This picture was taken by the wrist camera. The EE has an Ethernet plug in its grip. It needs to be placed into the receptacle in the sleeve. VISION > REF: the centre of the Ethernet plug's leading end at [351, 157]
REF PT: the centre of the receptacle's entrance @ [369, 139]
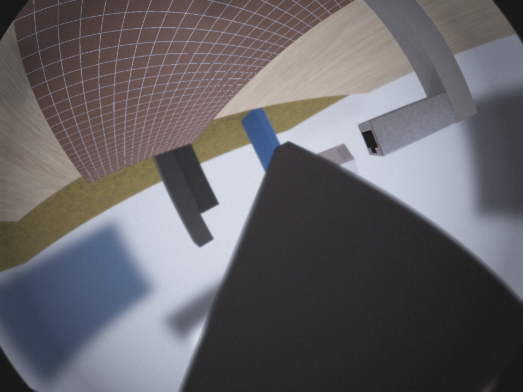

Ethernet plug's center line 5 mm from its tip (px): [339, 162]
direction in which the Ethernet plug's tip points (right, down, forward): [0.88, -0.34, -0.34]
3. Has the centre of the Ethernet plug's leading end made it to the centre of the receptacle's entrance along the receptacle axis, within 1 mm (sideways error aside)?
no
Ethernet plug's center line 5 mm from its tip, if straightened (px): [339, 162]
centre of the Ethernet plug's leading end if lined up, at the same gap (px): [346, 149]
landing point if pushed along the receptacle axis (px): [374, 147]
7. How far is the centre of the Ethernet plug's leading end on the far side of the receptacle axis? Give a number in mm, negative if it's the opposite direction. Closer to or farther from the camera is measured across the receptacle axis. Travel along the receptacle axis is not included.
-1
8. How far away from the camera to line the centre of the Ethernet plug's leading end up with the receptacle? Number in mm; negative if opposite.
+1
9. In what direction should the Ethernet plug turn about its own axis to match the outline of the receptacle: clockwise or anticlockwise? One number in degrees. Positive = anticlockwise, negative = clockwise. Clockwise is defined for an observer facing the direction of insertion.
+30
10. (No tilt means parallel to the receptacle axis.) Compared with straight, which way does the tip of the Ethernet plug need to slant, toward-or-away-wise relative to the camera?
Away from the camera
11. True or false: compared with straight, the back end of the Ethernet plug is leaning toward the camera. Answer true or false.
false
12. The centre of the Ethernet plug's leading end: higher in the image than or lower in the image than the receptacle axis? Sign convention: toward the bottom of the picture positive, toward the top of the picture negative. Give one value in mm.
+3
